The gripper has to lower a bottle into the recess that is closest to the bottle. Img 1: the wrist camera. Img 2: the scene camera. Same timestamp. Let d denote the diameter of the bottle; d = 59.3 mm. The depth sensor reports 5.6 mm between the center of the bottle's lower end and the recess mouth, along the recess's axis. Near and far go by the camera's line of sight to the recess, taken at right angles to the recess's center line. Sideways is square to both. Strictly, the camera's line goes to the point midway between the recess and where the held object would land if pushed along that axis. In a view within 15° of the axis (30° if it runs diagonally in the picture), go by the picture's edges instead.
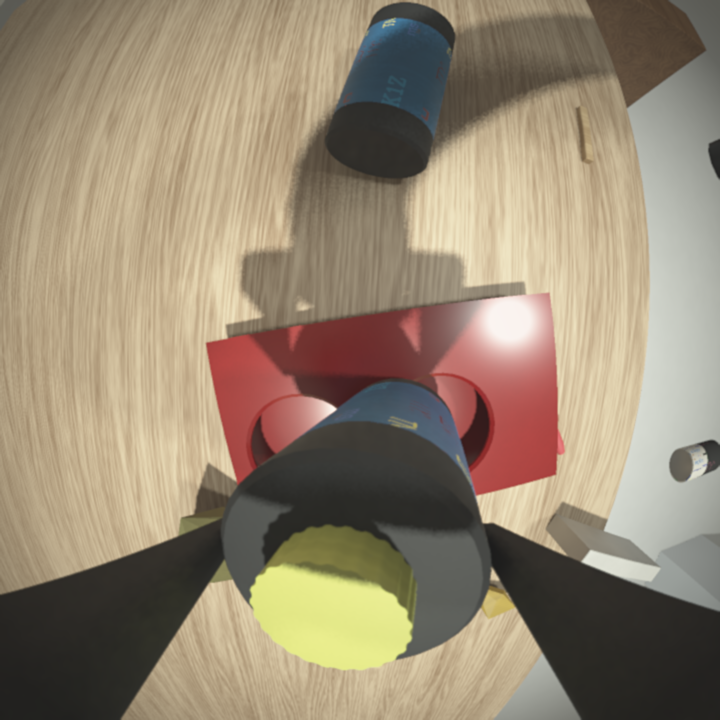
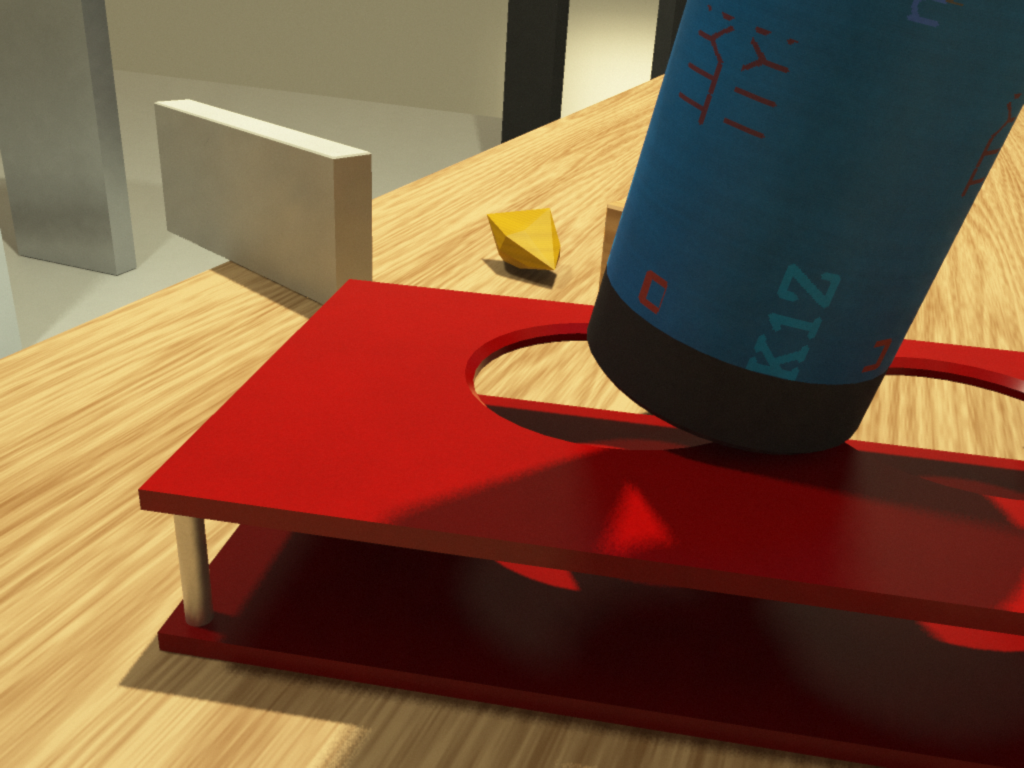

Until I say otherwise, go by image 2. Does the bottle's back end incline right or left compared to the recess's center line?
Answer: right
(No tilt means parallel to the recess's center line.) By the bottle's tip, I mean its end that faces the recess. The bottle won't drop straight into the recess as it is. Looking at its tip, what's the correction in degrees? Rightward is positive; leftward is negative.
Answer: +10.7°
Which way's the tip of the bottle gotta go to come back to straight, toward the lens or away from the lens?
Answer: Toward
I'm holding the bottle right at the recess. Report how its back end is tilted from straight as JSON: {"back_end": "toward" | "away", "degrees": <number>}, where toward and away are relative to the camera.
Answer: {"back_end": "toward", "degrees": 4.2}
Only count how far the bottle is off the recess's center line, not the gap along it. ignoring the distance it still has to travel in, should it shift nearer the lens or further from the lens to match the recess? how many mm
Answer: further from the lens, 3.6 mm
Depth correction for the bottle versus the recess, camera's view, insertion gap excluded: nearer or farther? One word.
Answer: farther
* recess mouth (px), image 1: (438, 432)
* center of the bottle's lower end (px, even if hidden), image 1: (398, 434)
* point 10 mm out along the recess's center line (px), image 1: (443, 438)
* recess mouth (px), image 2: (612, 377)
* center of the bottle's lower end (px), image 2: (719, 374)
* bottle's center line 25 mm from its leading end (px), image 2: (761, 269)
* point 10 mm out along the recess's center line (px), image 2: (616, 335)
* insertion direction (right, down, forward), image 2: [-0.06, 0.90, 0.43]
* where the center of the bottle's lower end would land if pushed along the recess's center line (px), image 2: (715, 398)
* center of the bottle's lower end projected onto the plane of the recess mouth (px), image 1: (397, 431)
